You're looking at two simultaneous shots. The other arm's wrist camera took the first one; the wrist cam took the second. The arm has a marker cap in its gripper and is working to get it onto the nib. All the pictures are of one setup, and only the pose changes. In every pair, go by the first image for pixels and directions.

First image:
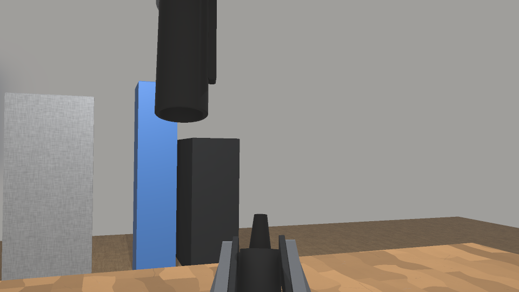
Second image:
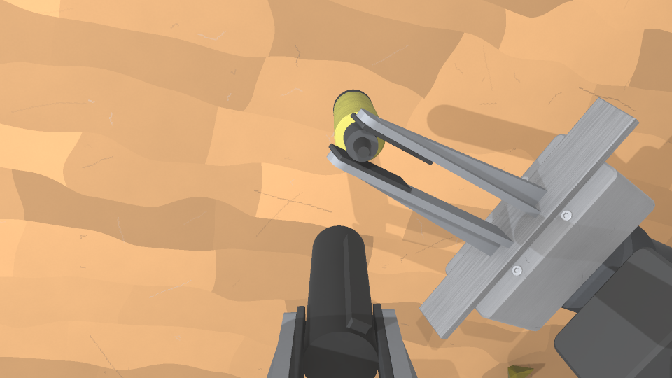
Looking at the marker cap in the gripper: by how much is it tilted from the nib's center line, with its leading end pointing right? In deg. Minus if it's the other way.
3
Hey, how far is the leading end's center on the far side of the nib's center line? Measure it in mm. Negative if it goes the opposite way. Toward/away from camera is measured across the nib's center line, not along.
-3.6
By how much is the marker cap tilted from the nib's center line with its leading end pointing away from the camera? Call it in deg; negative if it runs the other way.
1
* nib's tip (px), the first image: (260, 214)

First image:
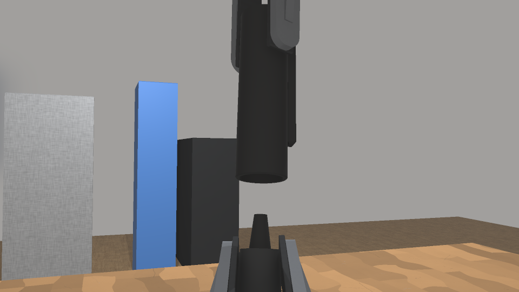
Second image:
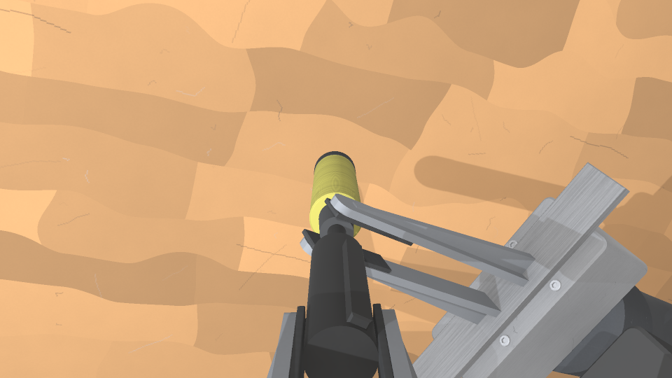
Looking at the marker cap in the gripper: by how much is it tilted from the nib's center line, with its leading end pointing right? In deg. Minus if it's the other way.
0
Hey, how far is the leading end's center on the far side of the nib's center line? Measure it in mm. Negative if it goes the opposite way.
0.0
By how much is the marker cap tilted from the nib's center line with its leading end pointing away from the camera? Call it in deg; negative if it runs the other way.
0
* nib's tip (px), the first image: (260, 214)
